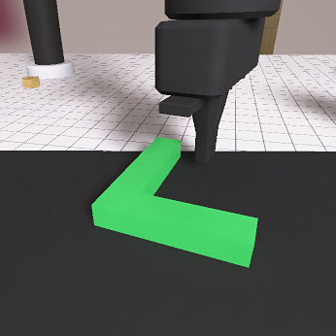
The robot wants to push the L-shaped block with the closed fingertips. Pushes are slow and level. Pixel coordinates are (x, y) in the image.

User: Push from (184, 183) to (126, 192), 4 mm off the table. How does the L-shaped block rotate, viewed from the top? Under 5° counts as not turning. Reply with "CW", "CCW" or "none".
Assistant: CCW
